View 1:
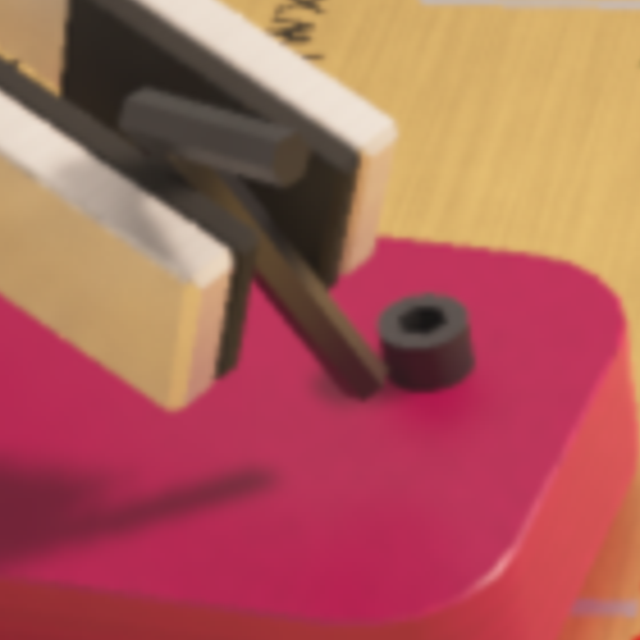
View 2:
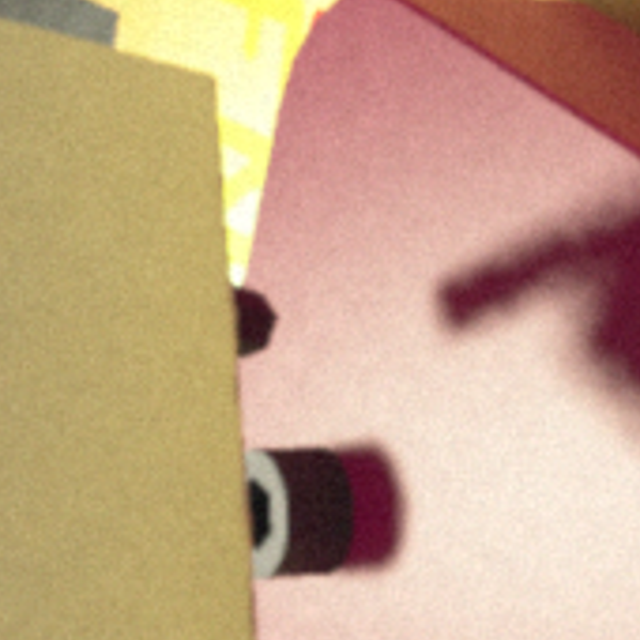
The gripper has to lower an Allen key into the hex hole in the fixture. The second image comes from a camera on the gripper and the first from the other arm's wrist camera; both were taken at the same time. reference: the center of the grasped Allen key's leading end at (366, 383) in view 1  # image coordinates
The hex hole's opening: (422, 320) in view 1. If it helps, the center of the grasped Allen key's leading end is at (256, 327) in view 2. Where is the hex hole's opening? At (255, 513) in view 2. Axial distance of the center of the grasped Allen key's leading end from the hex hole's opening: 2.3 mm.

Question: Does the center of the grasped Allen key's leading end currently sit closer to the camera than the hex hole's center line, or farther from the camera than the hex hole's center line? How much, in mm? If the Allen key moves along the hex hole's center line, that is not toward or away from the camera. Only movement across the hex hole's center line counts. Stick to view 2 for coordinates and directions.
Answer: closer, 5.0 mm
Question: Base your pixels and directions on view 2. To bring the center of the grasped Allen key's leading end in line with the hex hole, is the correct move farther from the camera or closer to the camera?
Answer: farther
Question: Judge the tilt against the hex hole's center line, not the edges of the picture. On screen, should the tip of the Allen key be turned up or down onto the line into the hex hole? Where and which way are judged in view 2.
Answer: up
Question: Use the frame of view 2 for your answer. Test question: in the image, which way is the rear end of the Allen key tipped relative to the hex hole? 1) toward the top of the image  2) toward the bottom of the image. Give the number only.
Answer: 1
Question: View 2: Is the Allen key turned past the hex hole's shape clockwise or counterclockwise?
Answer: clockwise
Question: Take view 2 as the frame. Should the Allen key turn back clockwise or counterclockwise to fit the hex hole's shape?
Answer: counterclockwise
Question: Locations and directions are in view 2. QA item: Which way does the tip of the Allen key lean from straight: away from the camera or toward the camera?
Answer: The tip leans 18.7° away from the camera.
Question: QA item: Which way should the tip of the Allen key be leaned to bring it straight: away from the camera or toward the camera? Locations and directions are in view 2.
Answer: The tip should be leaned 18.7° toward the camera.
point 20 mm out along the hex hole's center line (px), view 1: (384, 95)
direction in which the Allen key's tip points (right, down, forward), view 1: [0.23, 0.49, 0.84]
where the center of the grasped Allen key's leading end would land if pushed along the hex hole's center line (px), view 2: (292, 326)
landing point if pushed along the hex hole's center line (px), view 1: (371, 408)
